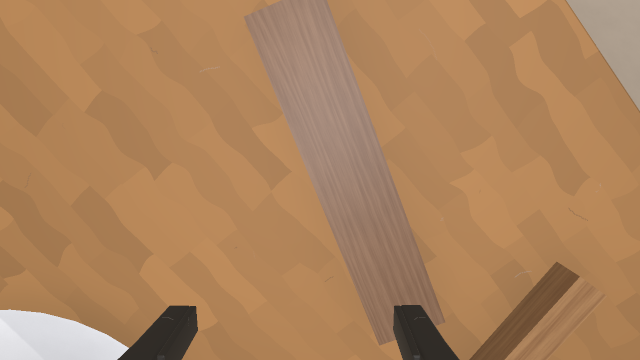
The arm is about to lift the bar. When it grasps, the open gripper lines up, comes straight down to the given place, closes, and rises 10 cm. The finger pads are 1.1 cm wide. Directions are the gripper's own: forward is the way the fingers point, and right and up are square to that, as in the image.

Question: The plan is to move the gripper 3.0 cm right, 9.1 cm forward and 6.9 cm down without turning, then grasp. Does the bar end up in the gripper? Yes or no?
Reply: No

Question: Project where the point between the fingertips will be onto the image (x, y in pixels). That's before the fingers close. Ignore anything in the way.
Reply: (350, 333)

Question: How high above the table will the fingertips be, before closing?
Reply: 0.5 cm

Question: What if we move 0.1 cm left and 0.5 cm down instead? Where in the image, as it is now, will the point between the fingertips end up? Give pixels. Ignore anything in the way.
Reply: (293, 330)

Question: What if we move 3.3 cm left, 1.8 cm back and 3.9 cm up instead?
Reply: (185, 240)

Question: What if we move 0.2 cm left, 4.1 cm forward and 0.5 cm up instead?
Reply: (296, 260)

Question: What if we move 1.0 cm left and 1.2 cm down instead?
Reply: (270, 344)

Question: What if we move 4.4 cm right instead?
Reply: (407, 317)

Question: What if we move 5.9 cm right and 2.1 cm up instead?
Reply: (449, 266)

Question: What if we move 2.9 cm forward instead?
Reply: (299, 282)

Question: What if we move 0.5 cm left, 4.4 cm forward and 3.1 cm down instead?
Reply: (293, 324)
